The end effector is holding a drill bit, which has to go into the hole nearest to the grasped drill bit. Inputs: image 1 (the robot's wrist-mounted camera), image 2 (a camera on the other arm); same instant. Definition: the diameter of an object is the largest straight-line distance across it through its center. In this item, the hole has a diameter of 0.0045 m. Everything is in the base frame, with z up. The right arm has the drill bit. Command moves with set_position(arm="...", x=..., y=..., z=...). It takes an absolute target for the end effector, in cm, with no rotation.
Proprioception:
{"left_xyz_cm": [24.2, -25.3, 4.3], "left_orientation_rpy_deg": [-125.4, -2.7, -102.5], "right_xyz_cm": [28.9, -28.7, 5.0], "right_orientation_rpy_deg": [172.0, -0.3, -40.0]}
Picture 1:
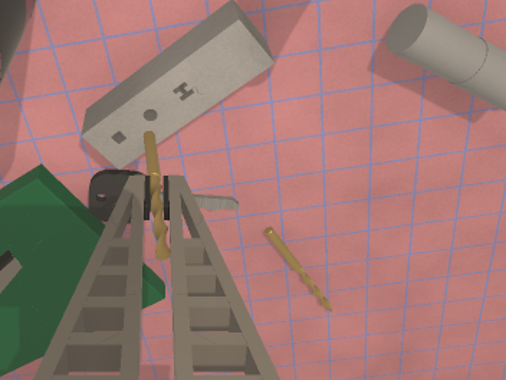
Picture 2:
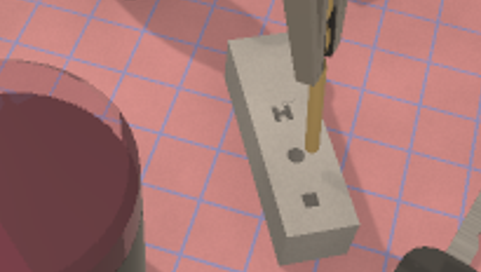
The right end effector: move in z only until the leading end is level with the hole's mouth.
set_position(arm="right", x=28.9, y=-28.7, z=4.4)

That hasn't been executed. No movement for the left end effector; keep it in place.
set_position(arm="left", x=24.2, y=-25.3, z=4.3)

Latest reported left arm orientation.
[-125.4, -2.7, -102.5]
